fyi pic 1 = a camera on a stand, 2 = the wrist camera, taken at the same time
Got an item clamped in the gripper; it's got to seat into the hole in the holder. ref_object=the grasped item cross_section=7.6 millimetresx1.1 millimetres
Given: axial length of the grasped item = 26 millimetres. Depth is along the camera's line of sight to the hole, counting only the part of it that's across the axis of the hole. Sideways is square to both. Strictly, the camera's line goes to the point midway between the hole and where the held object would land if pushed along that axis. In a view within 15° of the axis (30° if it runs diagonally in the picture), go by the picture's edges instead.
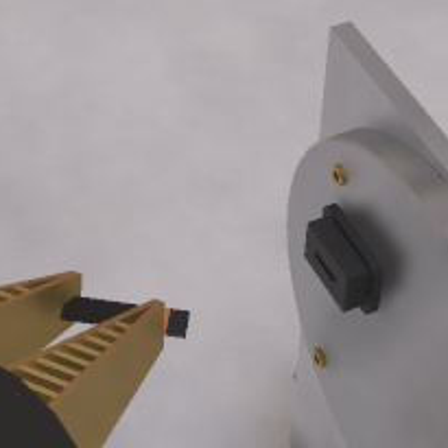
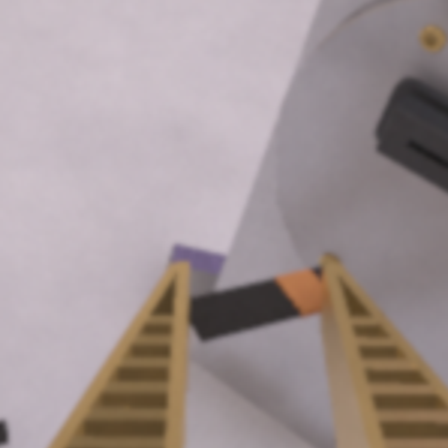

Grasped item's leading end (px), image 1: [187, 324]
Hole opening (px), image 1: [324, 267]
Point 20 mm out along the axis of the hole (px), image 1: [238, 297]
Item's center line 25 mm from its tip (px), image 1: [65, 307]
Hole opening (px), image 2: [428, 155]
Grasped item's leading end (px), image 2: [345, 282]
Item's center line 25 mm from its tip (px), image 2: [192, 320]
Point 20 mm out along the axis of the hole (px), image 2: [383, 224]
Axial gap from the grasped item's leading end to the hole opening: 31 mm
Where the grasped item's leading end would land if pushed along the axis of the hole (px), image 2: [421, 168]
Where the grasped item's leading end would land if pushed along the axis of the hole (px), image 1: [322, 277]
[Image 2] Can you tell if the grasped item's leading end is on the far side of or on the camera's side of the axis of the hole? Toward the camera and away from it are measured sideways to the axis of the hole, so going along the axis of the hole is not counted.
Far side
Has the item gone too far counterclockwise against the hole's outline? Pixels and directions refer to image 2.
Yes
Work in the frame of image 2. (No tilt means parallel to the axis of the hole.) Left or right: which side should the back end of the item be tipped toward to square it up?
Right
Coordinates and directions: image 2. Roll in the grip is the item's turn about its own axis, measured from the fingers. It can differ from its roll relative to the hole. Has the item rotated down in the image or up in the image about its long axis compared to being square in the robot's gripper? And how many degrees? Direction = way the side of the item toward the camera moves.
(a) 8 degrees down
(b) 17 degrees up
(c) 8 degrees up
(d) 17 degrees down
d
